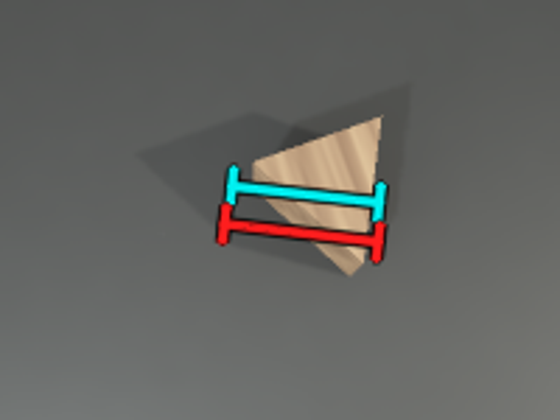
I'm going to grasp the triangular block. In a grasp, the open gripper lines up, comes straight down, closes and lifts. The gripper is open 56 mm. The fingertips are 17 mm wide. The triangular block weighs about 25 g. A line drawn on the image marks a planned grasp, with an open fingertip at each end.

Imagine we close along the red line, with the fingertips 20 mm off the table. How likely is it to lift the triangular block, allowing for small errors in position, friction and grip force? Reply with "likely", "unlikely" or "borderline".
unlikely
